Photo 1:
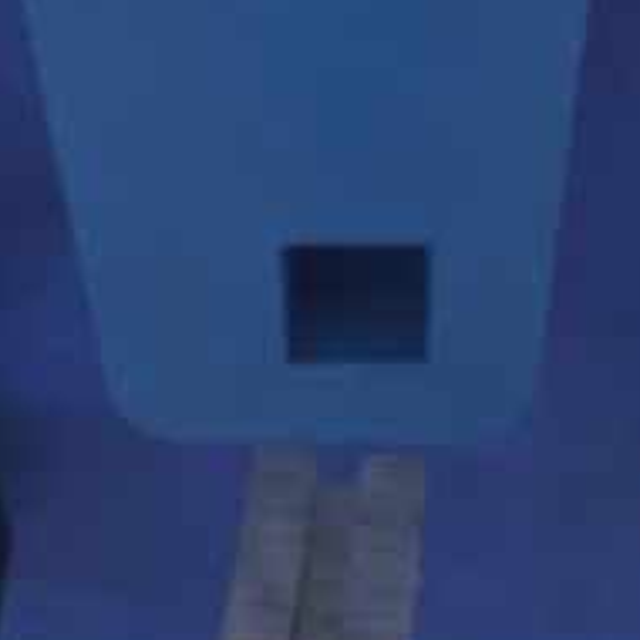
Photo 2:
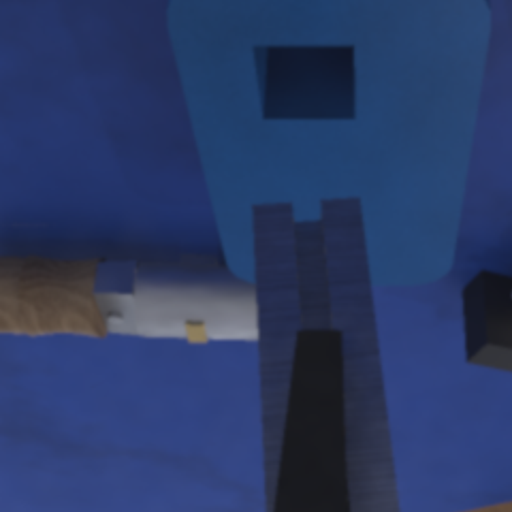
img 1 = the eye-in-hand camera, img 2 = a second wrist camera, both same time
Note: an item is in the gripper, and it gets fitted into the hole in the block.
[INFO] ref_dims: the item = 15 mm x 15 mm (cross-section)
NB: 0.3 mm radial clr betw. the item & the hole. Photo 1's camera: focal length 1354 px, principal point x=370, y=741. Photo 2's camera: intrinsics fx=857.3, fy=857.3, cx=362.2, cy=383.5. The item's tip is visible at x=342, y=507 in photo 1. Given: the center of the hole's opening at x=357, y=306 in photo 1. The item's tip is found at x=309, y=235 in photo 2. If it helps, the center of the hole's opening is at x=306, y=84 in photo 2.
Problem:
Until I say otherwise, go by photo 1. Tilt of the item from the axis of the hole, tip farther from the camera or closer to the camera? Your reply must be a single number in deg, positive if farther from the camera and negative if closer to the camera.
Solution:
-3
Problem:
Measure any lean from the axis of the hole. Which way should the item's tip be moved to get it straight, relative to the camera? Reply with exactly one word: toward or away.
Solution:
away
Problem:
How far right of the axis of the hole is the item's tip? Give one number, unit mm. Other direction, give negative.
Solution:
-1.2
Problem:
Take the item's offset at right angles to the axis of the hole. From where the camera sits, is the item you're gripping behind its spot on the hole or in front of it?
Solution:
In front
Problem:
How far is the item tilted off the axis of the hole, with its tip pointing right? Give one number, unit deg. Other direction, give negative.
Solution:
6
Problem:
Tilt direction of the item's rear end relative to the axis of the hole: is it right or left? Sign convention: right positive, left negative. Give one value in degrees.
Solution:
-6
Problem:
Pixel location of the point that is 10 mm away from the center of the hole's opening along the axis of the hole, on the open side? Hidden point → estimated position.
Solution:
x=356, y=373
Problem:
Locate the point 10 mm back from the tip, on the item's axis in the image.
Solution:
x=330, y=594
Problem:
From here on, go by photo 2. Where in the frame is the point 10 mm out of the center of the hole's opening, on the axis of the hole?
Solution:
x=304, y=131
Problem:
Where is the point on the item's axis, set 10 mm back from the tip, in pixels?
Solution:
x=313, y=291
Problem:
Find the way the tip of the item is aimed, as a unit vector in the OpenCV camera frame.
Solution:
[-0.10, -0.87, 0.49]
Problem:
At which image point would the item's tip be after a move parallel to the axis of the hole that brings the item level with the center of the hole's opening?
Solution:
x=314, y=89
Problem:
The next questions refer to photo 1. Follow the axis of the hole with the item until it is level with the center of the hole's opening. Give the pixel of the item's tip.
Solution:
x=345, y=298
